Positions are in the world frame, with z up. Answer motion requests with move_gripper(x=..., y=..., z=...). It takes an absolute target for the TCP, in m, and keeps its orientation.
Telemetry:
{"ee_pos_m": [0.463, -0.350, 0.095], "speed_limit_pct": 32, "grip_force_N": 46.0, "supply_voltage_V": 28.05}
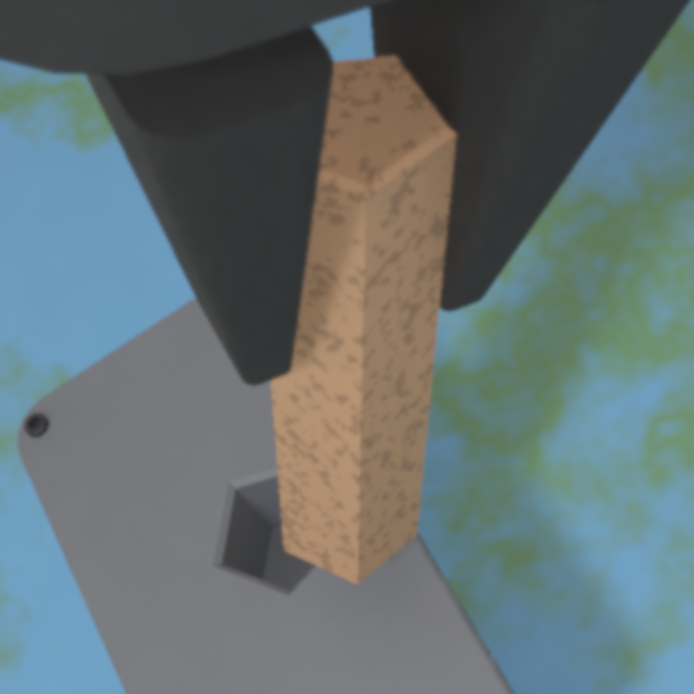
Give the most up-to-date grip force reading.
46.0 N
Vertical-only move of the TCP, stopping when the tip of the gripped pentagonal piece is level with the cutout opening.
move_gripper(x=0.463, y=-0.350, z=0.087)
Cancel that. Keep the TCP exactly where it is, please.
move_gripper(x=0.463, y=-0.350, z=0.095)
